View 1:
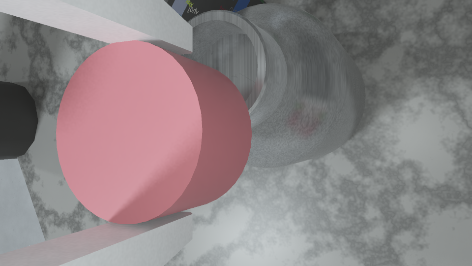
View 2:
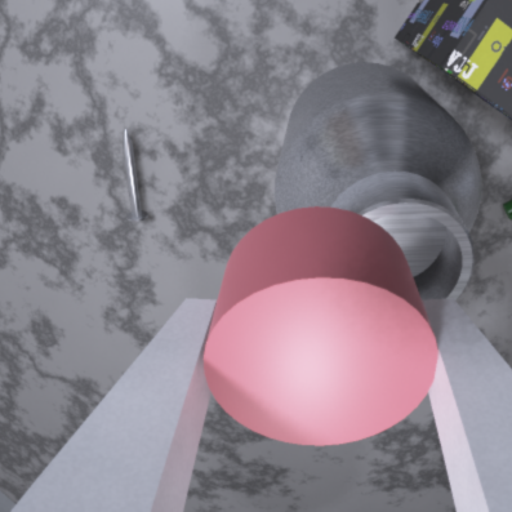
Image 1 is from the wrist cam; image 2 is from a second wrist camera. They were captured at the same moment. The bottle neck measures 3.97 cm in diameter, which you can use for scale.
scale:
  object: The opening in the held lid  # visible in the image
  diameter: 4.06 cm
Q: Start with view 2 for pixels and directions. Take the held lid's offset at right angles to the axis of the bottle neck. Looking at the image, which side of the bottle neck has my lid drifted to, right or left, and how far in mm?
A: Left, 20.8 mm
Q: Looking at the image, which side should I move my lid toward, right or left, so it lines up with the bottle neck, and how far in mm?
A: Right, 20.8 mm
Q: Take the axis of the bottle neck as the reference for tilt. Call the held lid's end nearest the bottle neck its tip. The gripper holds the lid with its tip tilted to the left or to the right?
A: The tip is tilted to the left.
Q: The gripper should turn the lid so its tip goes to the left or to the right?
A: So the tip goes to the right.
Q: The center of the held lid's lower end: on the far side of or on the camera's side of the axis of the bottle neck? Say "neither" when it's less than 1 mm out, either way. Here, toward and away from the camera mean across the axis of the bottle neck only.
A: camera's side
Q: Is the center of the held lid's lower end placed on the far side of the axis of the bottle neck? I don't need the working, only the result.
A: no
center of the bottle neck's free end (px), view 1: (211, 69)
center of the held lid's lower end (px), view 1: (186, 134)
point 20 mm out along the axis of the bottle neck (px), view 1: (178, 59)
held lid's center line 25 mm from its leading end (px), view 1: (131, 132)
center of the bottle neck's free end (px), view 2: (401, 270)
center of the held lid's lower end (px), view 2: (317, 290)
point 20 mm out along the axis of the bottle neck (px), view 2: (413, 315)
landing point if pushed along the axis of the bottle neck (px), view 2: (317, 263)
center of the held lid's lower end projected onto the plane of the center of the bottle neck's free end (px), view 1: (205, 134)
